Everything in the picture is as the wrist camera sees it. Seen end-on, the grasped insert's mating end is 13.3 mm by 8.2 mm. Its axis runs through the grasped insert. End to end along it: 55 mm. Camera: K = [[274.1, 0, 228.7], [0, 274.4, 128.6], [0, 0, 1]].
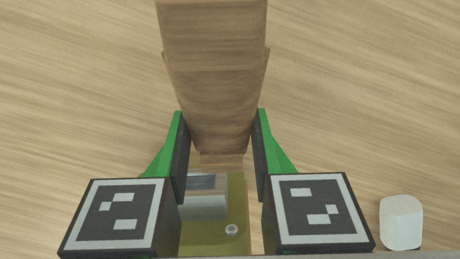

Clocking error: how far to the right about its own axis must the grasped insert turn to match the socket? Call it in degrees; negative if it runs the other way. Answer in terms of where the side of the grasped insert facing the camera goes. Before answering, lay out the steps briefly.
Across its leading end, its midline runs from (203, 164) to (240, 163)
Matched to the socket, that would run from (203, 163) to (240, 163)
So it's rolled about 1° to the right
Answer: -1

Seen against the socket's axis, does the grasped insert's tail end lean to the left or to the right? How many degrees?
0 degrees

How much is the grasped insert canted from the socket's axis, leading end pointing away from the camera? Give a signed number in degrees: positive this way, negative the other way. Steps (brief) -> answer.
If it were straight, the grasped insert would be seen about 57° from end-on
It's seen about 42° from end-on
Its tail end leans 57 - 42 = 15° nearer to the camera, so its leading end points further from the camera
Answer: 15

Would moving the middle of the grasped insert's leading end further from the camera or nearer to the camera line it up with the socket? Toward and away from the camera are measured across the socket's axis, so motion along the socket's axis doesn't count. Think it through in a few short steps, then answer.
Leading end at (222, 163), socket at (195, 181)
Gap along the axis ≈ 11.1 mm
Pushed straight in, it lands at (224, 189)
Its miss has a component of 12.5 px nearer to the camera
Scale that way ≈ 1.67 px/mm
Offset = 12.5 / 1.67 = 7.5 mm
Answer: Further

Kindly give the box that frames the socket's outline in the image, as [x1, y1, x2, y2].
[174, 173, 215, 189]

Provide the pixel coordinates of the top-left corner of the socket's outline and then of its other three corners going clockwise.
(179, 174), (215, 173), (213, 188), (174, 189)

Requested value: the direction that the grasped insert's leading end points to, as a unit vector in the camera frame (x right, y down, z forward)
[0.02, 0.75, 0.66]

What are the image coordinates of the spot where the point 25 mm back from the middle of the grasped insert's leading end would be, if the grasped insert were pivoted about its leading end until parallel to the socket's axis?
(215, 93)
